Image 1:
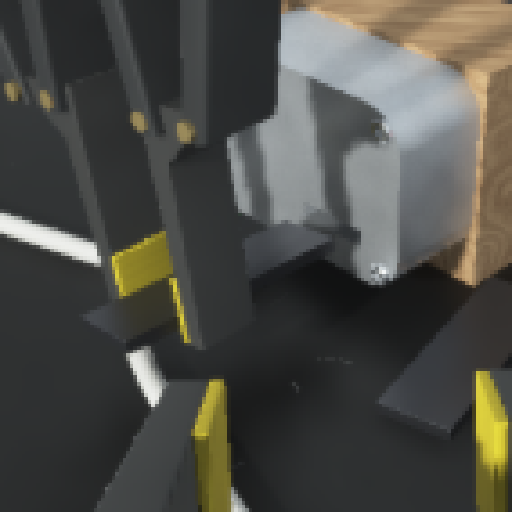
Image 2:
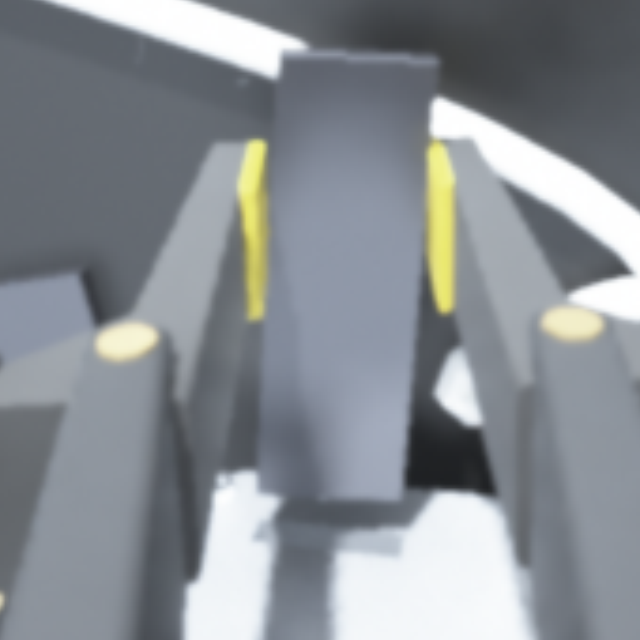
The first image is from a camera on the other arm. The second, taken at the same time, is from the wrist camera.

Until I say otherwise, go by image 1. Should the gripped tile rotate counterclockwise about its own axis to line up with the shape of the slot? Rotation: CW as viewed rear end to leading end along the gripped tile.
No
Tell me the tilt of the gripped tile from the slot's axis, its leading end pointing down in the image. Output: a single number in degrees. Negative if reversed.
1
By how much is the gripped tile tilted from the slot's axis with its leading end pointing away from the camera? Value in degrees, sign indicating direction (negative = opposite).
-3
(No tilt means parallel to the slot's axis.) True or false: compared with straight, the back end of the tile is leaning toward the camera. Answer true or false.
false
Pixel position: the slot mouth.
(331, 223)
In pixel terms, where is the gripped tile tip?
(310, 234)
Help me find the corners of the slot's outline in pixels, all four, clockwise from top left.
(304, 201), (359, 230), (359, 246), (304, 216)
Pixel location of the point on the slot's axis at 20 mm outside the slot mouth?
(277, 251)
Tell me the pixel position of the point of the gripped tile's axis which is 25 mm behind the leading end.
(236, 270)
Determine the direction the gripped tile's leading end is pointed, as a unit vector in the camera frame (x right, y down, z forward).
[0.73, -0.41, 0.55]
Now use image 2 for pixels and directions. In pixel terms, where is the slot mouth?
(328, 538)
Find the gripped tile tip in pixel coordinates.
(328, 490)
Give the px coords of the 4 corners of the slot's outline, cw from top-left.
(259, 518), (404, 534), (400, 558), (250, 541)
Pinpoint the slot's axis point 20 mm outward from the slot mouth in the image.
(329, 417)
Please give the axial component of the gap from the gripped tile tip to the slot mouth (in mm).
8.0
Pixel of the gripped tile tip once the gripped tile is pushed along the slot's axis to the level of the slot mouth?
(328, 537)
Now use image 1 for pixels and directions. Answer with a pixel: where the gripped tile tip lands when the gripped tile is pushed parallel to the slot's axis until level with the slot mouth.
(331, 223)
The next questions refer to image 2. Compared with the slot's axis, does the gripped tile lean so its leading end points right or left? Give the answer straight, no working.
Left
